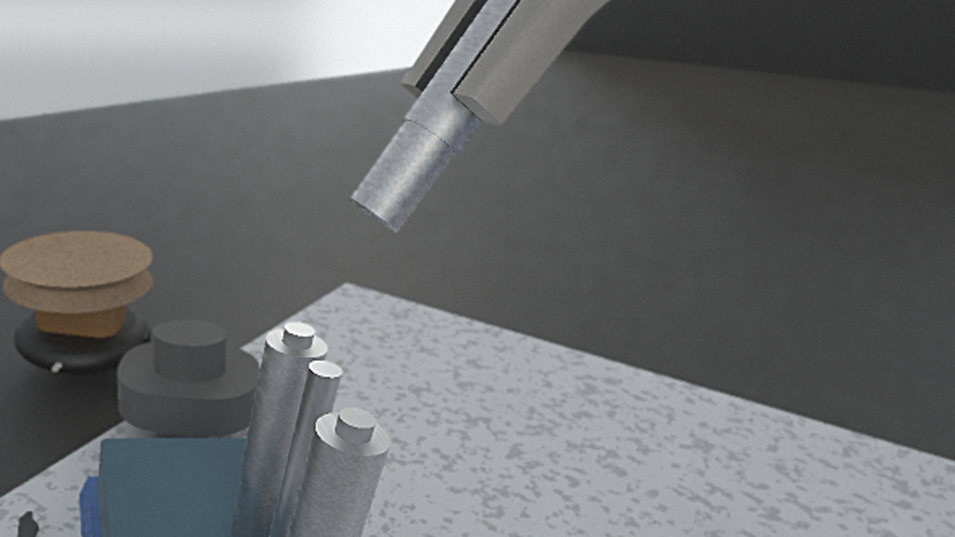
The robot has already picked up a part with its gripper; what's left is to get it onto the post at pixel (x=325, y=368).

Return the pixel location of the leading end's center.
[373, 216]
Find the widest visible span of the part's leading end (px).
57 px
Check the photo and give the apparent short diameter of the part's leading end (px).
3 px
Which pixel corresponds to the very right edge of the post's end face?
[342, 372]
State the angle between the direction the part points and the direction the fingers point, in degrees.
0°
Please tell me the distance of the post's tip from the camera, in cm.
14.5 cm
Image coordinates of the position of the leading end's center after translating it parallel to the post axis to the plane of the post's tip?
[349, 310]
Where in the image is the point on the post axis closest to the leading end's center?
[352, 260]
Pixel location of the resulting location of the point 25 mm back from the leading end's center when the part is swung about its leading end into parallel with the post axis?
[404, 95]
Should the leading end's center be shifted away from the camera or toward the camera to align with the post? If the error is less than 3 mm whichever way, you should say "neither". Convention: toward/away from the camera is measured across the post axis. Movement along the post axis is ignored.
toward
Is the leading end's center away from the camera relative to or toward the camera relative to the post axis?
away
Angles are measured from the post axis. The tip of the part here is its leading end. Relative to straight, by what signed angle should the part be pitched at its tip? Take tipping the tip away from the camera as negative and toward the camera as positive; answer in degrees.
-17°
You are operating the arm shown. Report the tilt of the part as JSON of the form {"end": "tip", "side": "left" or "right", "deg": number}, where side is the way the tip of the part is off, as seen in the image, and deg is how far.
{"end": "tip", "side": "left", "deg": 23}
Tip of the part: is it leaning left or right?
Left.
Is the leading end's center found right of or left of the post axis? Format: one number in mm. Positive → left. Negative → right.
-1.8
